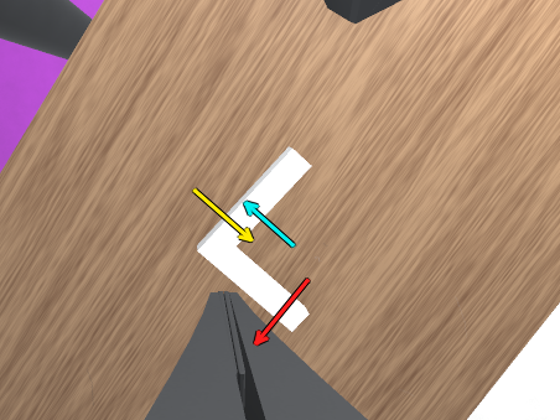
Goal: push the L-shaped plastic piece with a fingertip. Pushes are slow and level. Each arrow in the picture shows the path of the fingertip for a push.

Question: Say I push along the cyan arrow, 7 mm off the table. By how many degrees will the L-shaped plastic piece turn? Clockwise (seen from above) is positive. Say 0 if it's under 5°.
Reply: -14
